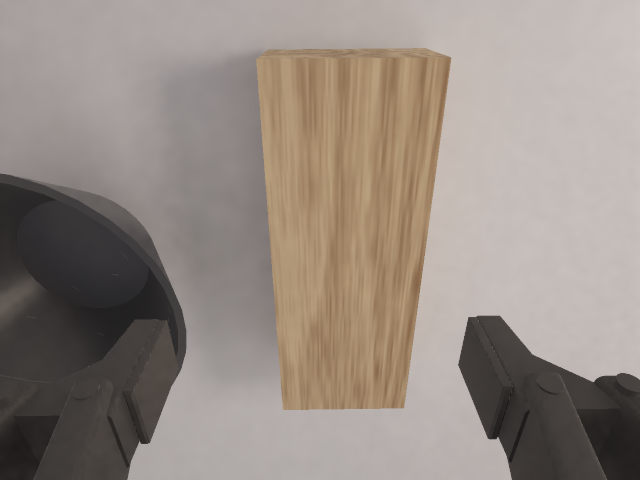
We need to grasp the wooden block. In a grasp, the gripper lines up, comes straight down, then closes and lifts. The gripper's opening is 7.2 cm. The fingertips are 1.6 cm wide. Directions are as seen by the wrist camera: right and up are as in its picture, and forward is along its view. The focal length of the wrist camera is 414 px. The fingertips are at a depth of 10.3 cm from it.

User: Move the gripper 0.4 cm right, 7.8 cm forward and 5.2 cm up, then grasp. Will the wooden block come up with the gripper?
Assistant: No

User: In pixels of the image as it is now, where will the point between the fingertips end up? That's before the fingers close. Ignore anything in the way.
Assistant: (329, 179)

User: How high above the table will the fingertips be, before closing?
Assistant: 1.6 cm
